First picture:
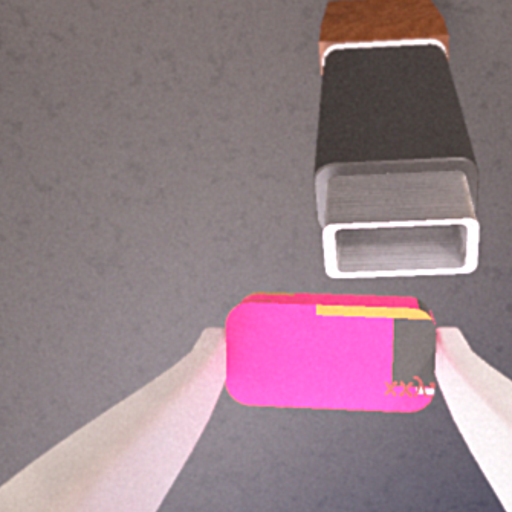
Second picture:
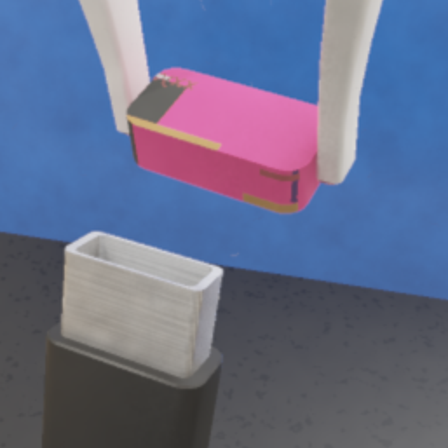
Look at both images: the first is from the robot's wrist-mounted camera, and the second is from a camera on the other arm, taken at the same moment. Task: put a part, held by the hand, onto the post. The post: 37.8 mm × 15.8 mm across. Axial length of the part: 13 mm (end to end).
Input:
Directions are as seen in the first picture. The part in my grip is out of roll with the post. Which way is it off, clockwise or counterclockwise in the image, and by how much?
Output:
Clockwise, by 4°.
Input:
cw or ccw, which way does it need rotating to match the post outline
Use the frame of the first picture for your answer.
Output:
ccw
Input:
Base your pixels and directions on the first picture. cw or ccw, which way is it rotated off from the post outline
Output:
cw
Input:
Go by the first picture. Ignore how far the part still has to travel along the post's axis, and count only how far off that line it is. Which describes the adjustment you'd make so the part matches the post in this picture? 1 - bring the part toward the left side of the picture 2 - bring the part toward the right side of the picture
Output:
2
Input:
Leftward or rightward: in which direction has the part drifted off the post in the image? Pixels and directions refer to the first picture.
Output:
Leftward
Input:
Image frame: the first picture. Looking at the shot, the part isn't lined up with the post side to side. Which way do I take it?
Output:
Right
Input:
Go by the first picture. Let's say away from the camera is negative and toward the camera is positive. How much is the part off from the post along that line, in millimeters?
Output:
-5 mm
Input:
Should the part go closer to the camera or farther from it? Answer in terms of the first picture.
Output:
Closer
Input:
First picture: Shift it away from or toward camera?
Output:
Toward
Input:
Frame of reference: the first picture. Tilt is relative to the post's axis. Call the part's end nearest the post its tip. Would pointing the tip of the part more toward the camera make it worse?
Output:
No
